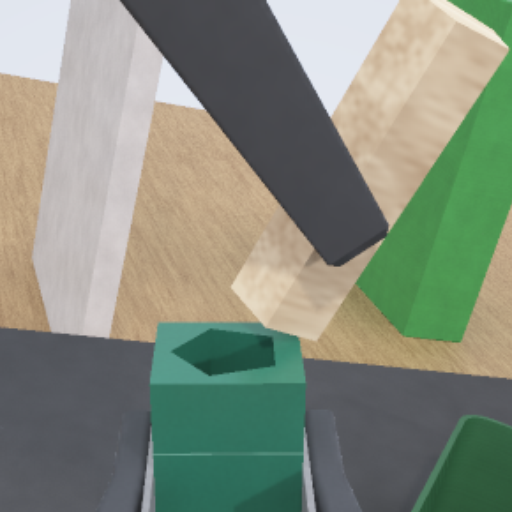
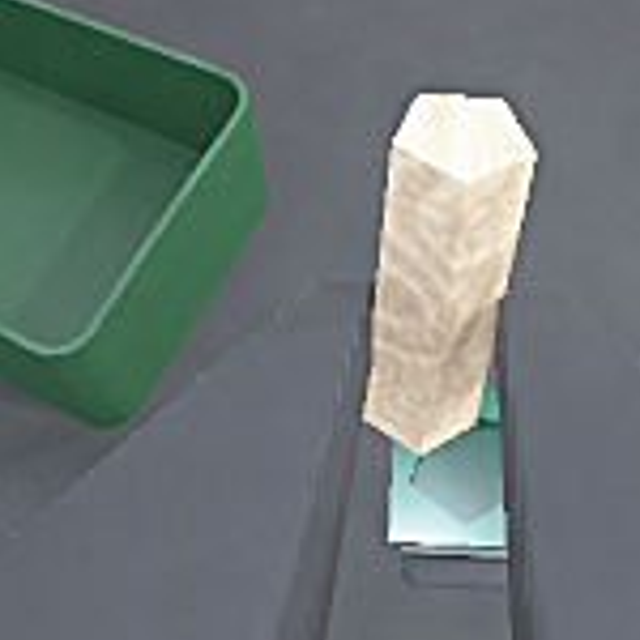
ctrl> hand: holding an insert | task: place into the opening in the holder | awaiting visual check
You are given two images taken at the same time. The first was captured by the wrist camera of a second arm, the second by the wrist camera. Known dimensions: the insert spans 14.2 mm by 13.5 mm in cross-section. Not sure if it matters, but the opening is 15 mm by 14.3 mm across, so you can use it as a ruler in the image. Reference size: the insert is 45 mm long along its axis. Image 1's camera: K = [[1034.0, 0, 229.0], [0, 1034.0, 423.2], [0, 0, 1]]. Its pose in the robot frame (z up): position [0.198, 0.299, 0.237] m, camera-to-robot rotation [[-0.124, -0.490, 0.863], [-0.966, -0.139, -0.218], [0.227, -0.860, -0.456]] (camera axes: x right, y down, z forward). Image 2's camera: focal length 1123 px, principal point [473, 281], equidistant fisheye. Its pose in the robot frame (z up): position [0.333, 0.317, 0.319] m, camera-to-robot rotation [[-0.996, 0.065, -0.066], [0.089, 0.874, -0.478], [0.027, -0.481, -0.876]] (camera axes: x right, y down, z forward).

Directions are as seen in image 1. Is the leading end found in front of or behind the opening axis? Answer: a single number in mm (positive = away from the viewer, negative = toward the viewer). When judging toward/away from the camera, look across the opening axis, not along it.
6.8
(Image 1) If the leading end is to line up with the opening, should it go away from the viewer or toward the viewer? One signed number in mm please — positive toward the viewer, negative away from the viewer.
6.8
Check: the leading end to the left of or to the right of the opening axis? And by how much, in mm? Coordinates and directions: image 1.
right, 6.9 mm
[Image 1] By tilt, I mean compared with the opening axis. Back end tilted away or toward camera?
toward
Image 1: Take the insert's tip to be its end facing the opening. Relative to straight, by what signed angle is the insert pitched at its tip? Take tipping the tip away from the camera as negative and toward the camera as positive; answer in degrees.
-4°
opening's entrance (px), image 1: [227, 351]
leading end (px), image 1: [277, 308]
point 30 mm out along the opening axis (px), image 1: [226, 131]
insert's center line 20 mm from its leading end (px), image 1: [351, 189]
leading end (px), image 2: [419, 407]
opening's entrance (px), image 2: [467, 467]
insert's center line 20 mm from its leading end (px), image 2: [436, 302]
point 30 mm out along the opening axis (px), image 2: [479, 437]
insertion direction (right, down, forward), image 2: [-0.05, 0.26, 0.96]
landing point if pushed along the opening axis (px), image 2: [419, 411]
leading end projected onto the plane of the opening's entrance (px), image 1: [276, 330]
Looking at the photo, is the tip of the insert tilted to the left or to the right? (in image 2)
To the left.
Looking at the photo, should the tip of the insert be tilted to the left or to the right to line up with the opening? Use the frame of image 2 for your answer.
To the right.
